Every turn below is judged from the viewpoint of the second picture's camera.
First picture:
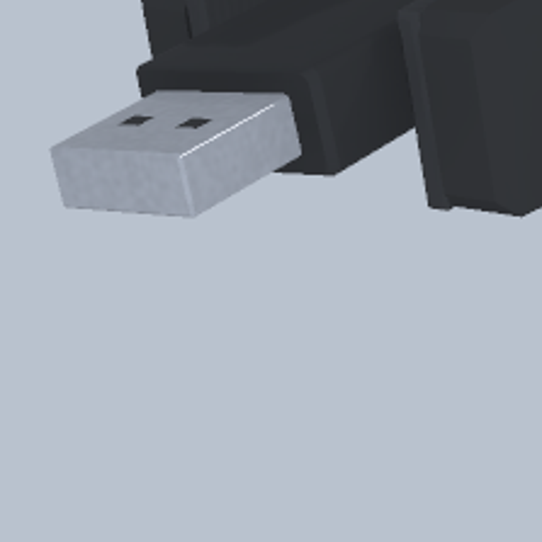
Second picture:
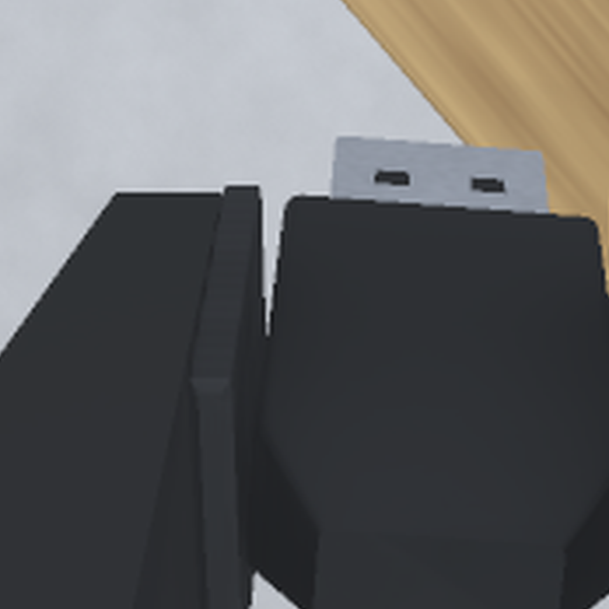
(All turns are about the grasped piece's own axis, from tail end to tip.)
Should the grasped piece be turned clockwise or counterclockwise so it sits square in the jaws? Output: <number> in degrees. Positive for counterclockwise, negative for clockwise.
5
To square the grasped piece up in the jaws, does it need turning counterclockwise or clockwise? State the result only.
Counterclockwise
